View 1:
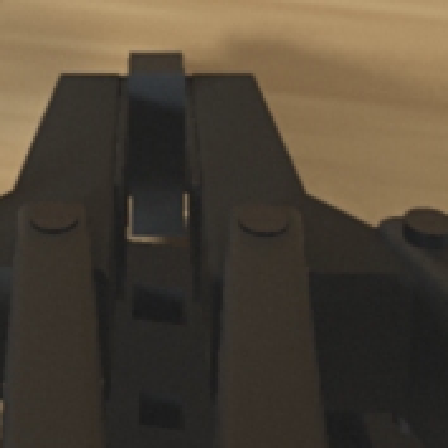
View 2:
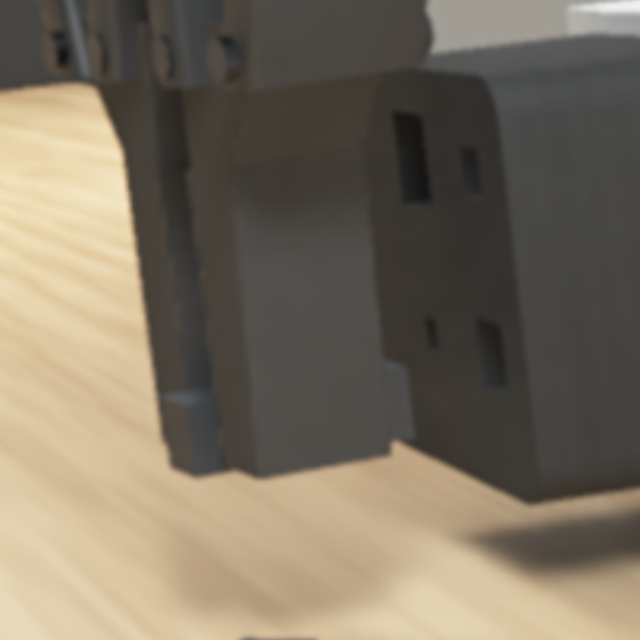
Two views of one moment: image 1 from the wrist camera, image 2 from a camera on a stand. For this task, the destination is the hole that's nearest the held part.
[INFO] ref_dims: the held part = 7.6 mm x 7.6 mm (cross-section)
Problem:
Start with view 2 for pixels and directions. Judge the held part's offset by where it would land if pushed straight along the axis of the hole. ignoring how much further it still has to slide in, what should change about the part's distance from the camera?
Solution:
make it farther
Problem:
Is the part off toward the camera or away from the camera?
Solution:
toward the camera
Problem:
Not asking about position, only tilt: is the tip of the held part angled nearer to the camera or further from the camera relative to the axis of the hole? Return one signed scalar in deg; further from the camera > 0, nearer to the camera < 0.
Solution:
7
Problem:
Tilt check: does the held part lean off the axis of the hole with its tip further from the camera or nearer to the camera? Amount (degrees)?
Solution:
7 degrees further
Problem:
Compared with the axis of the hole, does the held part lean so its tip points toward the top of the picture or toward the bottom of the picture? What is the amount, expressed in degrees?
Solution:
2 degrees up
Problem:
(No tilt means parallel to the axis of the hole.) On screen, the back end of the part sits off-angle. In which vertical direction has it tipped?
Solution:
Down
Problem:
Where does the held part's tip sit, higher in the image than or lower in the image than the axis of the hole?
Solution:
Lower
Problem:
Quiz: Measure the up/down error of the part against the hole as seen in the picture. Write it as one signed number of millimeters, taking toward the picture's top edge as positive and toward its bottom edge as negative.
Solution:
-3 mm
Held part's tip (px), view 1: (157, 221)
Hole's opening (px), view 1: (159, 304)
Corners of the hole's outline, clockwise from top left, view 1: (132, 283), (185, 290), (187, 325), (131, 318)
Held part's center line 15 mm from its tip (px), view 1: (156, 125)
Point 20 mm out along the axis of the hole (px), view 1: (176, 179)
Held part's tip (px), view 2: (394, 398)
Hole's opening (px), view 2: (491, 357)
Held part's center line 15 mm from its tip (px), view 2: (263, 421)
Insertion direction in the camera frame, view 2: [0.98, -0.11, 0.18]
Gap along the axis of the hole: 12 mm
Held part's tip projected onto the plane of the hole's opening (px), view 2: (499, 382)
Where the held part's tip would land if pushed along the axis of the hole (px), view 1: (148, 291)
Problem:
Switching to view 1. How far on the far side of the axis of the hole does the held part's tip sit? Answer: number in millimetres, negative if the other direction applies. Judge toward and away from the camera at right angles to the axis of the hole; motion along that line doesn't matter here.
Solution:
2
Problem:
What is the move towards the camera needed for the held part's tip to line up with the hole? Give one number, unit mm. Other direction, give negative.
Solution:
2
